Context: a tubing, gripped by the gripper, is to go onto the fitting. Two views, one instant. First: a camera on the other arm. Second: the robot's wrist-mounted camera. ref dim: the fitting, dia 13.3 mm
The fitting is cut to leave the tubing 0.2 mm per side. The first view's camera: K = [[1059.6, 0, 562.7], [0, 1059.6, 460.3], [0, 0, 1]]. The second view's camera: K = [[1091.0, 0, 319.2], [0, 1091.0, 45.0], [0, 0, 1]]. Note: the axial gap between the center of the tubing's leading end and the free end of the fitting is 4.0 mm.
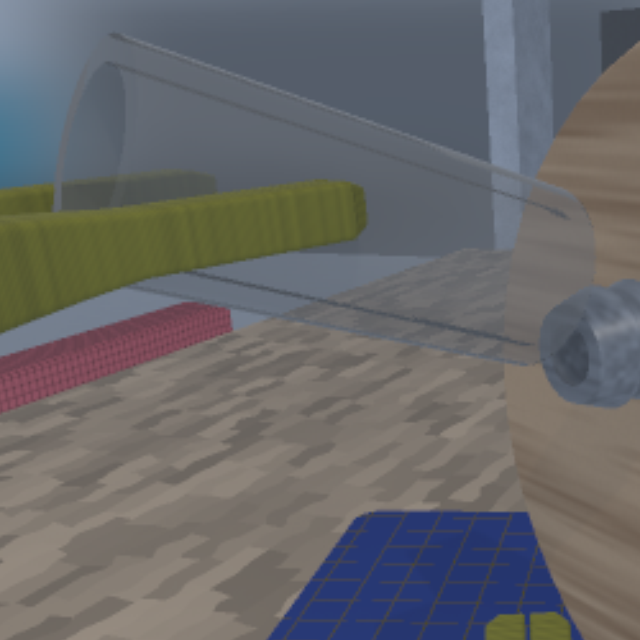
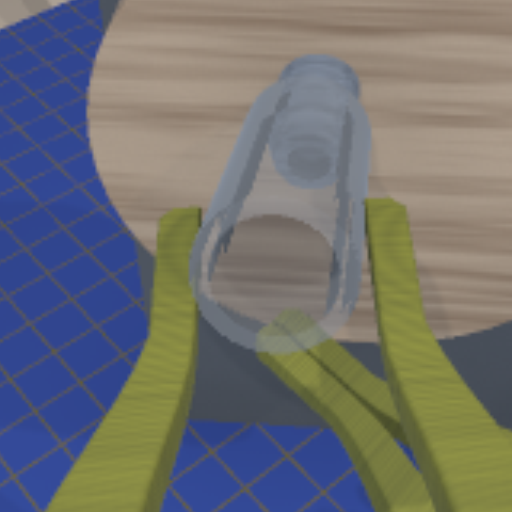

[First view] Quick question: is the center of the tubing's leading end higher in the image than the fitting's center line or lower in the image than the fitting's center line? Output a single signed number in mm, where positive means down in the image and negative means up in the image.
-8
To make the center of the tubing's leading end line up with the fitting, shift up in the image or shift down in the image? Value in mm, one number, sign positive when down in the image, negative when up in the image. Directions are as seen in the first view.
8
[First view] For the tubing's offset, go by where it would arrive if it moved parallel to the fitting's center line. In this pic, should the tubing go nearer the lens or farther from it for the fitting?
Farther
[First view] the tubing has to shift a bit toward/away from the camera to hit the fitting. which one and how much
away, 3 mm
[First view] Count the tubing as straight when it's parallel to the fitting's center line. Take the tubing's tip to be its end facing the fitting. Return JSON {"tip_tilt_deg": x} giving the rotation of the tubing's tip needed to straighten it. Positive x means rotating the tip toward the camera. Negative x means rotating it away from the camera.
{"tip_tilt_deg": 6}
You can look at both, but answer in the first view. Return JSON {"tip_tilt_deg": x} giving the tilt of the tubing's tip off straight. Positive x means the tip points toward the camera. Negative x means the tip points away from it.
{"tip_tilt_deg": -6}
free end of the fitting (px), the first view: (569, 354)
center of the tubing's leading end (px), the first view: (536, 277)
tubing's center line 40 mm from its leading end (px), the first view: (123, 165)
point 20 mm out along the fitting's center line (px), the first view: (401, 393)
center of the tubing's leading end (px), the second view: (307, 135)
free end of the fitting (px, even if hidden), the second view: (309, 163)
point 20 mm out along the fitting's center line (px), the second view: (296, 262)
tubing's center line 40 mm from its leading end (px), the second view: (276, 266)
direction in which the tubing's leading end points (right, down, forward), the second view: [0.07, -0.26, 0.96]
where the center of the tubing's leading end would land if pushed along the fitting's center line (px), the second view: (310, 117)
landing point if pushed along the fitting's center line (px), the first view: (568, 271)
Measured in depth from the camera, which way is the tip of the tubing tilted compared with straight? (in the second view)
Away from the camera
